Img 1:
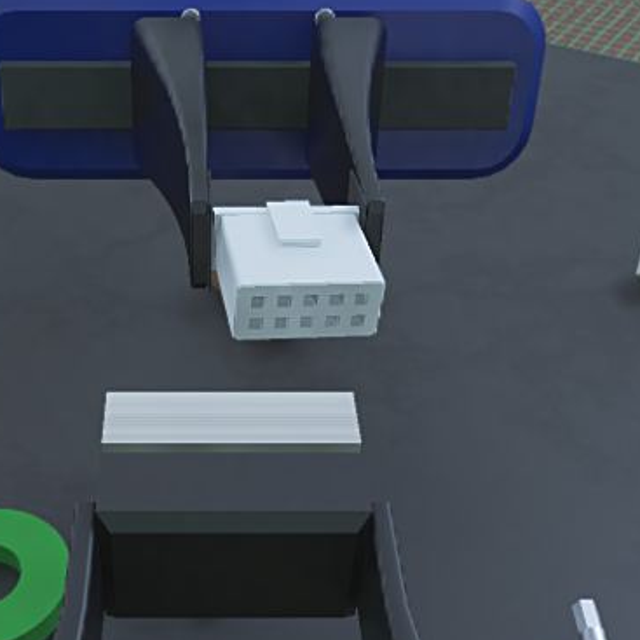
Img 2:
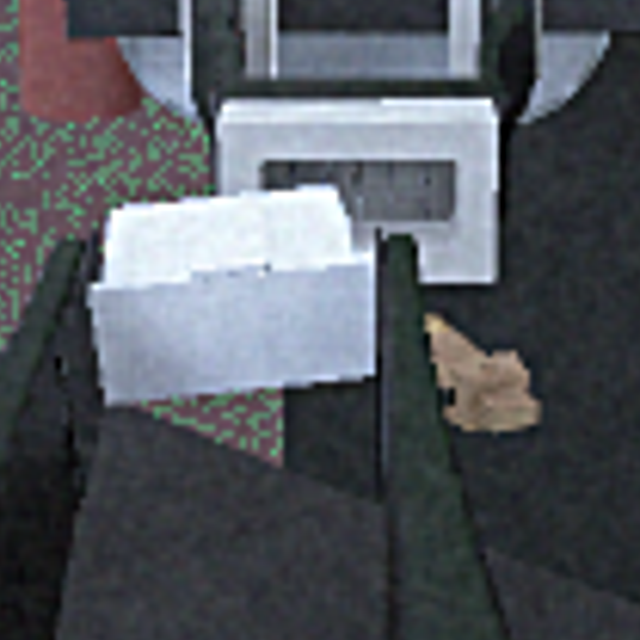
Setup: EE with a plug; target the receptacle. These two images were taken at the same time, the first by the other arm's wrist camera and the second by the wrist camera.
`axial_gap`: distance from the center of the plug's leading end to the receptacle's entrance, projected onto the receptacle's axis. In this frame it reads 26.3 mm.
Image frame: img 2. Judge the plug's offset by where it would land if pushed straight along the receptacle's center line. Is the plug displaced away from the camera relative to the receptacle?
No
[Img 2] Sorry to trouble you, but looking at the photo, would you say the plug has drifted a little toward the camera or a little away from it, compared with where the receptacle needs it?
toward
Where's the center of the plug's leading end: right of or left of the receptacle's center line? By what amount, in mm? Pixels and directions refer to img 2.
left, 13.9 mm
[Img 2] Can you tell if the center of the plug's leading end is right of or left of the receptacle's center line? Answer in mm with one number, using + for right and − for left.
-13.9
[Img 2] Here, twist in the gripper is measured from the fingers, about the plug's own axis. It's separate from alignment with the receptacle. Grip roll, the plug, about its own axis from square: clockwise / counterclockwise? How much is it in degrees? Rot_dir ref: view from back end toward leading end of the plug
counterclockwise, 3°
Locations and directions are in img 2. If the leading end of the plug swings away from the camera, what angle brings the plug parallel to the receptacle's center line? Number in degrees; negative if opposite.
-1
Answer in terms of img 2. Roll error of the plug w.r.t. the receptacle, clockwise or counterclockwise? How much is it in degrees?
counterclockwise, 3°
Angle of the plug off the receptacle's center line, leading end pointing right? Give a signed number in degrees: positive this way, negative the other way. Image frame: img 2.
-7
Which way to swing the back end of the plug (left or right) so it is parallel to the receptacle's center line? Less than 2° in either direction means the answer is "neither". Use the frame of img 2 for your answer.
left
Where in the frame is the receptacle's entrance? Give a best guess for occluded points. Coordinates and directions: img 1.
[228, 447]
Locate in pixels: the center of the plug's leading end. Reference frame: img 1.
[308, 311]
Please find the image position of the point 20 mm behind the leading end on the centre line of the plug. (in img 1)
[285, 243]
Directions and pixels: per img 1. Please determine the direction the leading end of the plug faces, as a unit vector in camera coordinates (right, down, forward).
[0.12, 0.67, -0.73]
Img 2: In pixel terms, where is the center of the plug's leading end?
[228, 245]
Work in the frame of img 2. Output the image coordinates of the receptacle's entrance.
[358, 204]
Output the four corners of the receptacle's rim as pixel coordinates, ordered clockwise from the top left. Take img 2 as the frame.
[256, 161], [458, 159], [457, 246], [259, 248]
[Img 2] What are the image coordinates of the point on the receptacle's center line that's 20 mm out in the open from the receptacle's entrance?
[356, 264]
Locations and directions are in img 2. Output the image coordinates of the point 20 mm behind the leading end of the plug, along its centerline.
[235, 322]
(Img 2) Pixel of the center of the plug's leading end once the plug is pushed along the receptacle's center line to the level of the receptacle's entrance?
[248, 167]
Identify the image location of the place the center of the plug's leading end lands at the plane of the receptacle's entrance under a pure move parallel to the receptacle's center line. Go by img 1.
[323, 422]
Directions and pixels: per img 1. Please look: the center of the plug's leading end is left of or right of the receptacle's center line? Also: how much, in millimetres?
right, 13.7 mm
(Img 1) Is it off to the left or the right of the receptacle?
right
